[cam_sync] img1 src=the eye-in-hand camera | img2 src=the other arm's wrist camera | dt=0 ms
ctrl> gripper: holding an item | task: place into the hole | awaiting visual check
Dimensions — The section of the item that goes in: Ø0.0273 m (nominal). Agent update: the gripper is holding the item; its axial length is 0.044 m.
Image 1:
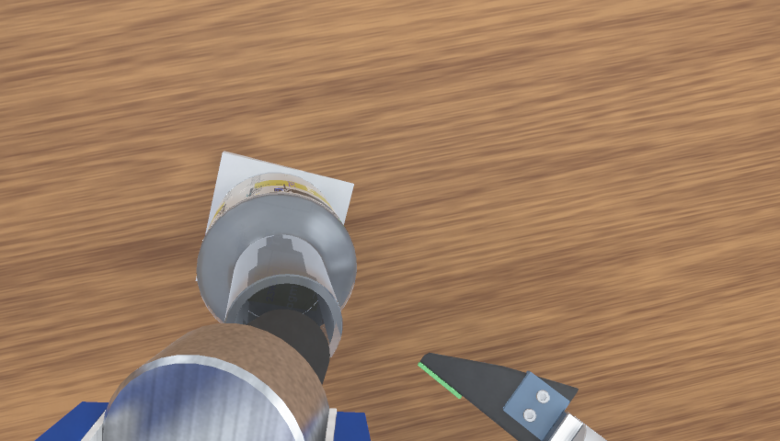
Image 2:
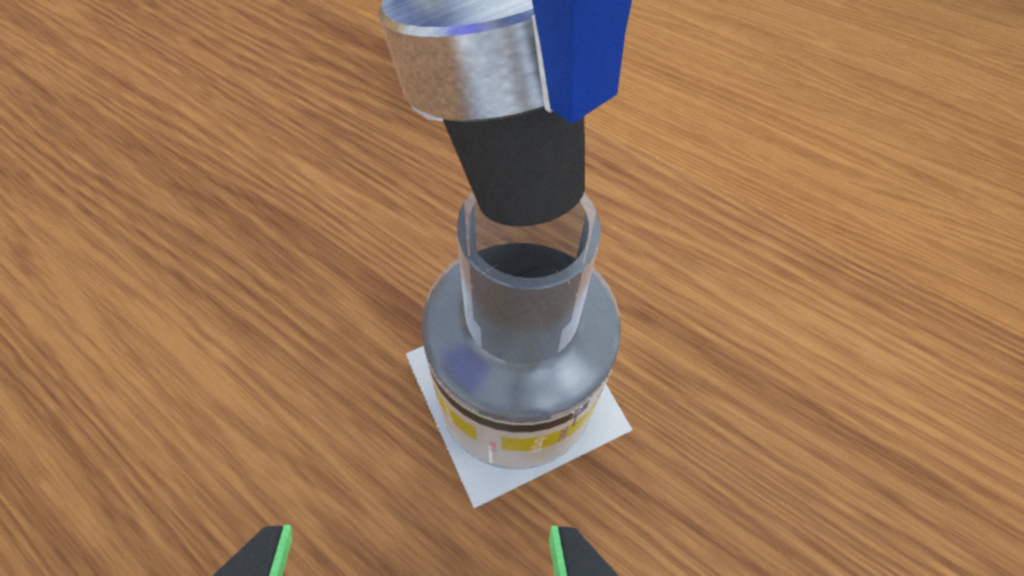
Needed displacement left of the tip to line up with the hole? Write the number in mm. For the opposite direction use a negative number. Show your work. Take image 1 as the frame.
Tip at (286, 351), hole at (284, 330)
Gap along the axis ≈ 12.6 mm
Pushed straight in, it lands at (284, 330)
Its miss has a component of 0.0 px left
Scale that way ≈ 3.67 px/mm
Offset = 0.0 / 3.67 = 0.0 mm
Final answer: 0.0
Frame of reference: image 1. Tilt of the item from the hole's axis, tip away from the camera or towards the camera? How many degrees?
4° away
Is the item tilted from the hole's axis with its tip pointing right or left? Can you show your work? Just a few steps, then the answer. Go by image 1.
Tip at (286, 351)
30 mm back along its center line: (234, 417)
If it were straight, that would be at (293, 422)
The difference has a component of 58.2 px left
At about 5.26 px/mm, that's 58.2 / 5.26 = 11.1 mm
Its rear end leans asin(11.1 / 30) = 22° that way, so its tip points right
Final answer: Right
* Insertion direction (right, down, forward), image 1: [-0.24, -0.22, 0.95]
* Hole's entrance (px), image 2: (528, 225)
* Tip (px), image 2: (531, 192)
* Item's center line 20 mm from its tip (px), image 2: (513, 106)
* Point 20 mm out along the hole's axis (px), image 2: (533, 169)
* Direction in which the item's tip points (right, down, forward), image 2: [0.19, 0.71, 0.67]
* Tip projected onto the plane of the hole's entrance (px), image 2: (528, 225)
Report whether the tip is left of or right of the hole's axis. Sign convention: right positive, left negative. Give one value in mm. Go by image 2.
0.0
